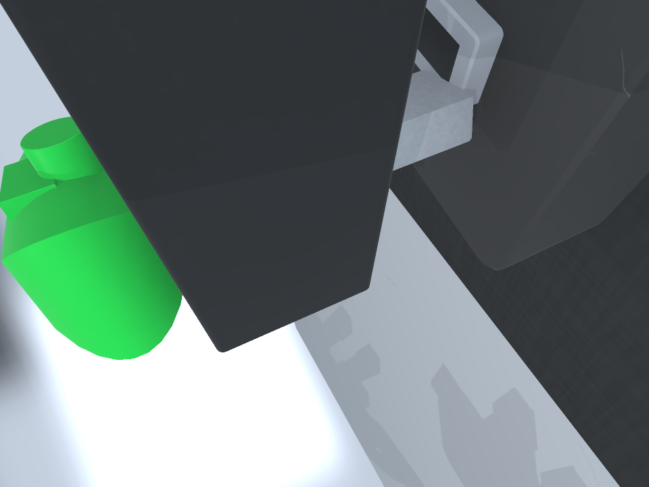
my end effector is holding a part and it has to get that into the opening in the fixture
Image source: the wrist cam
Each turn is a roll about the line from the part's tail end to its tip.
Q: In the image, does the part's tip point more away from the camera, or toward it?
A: Away

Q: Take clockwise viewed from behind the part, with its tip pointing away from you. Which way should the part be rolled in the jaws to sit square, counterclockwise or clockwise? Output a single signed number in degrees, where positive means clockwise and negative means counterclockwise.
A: 22

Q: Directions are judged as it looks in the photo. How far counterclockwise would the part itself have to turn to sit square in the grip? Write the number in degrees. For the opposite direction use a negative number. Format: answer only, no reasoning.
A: -22

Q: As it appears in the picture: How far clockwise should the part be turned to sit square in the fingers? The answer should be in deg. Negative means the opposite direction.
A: 22
